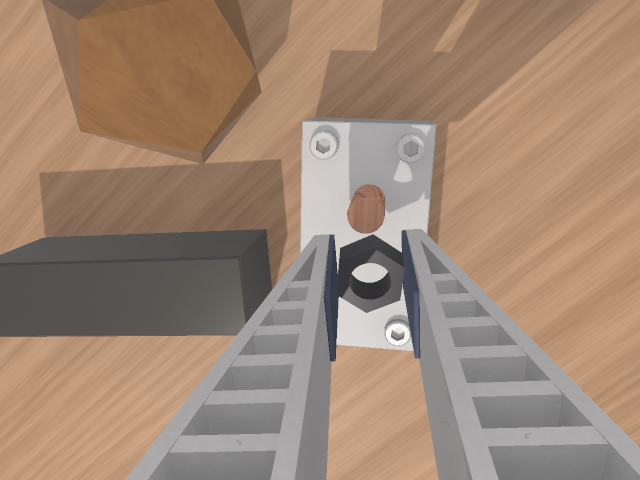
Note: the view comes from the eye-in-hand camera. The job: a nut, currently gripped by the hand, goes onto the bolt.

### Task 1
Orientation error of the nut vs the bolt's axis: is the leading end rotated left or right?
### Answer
Left
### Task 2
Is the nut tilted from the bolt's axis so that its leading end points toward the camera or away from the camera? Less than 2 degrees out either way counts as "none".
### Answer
Toward
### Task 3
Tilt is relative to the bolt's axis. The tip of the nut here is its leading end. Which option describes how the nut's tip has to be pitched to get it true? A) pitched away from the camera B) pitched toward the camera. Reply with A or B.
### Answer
A
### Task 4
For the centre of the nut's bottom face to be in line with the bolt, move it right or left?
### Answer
Left
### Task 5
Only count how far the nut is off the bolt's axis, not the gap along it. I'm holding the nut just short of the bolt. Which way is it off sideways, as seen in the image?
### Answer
Right.
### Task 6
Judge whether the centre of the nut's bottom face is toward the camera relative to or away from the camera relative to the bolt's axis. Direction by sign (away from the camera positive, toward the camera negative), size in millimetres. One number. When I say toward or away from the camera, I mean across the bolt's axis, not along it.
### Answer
10
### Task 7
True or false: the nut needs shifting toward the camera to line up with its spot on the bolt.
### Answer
True
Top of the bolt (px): (365, 216)
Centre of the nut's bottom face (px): (369, 265)
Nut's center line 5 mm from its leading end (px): (370, 277)
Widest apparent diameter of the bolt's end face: 37 px
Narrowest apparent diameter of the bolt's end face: 36 px
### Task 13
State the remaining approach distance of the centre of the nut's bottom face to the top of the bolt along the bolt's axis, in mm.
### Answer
Hard to tell when looking along the axis: about 0 to 8 mm. A side view would settle it.
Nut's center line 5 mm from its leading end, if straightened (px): (368, 273)
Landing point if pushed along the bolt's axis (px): (369, 262)
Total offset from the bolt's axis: 10 mm
